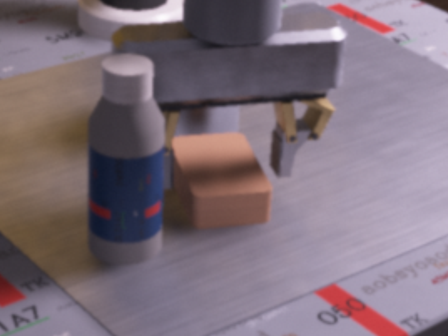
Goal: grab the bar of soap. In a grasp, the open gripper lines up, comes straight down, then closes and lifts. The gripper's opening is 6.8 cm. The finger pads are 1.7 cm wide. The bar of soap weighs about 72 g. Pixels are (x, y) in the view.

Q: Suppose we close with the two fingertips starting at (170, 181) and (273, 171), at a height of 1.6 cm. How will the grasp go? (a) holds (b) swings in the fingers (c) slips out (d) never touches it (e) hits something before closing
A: a
